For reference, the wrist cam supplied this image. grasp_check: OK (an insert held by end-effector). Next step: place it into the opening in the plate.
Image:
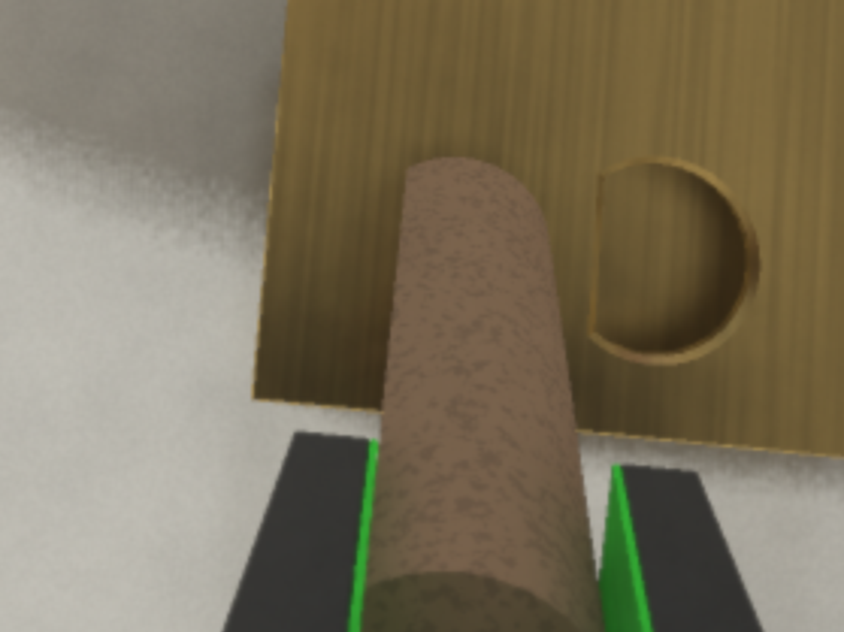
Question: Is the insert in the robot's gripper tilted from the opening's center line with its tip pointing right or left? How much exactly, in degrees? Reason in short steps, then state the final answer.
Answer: Tip at [454, 245]
50 mm back along its center line: [452, 462]
If it were straight, that would be at [467, 289]
The difference has a component of 16.3 px left
At about 10.52 px/mm, that's 16.3 / 10.52 = 1.5 mm
Its tail end leans asin(1.5 / 50) = 2° that way, so its tip points right
Answer: right, 2°

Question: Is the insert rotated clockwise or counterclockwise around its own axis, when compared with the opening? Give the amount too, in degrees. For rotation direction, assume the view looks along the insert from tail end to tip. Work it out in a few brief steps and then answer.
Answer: Across its tip, its midline runs from [381, 239] to [528, 252]
Matched to the opening, that would run from [381, 239] to [528, 252]
So it's rolled about 0°
Answer: 0°

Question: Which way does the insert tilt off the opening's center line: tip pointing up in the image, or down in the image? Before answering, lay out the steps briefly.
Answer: Tip at [454, 245]
50 mm back along its center line: [452, 462]
If it were straight, that would be at [467, 289]
The difference has a component of 177.9 px down in the image
At about 10.81 px/mm, that's 177.9 / 10.81 = 16.5 mm
Its tail end leans asin(16.5 / 50) = 19° that way, so its tip points up in the image
Answer: up

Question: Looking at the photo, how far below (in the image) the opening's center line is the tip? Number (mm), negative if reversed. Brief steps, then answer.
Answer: Tip at [454, 245], opening at [656, 259]
Gap along the axis ≈ 5.4 mm
Pushed straight in, it lands at [453, 242]
Its miss has a component of 16.4 px up in the image
Scale that way ≈ 7.68 px/mm
Offset = 16.4 / 7.68 = 2.1 mm
Answer: -2.1

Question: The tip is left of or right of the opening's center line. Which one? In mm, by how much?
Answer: left, 26.7 mm

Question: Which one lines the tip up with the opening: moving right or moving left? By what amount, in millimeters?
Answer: right, 26.7 mm

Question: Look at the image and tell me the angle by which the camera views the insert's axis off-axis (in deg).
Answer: 24°

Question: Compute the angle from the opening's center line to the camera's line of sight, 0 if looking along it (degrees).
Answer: 10°

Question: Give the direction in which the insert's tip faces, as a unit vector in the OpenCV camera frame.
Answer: [0.07, -0.21, 0.98]
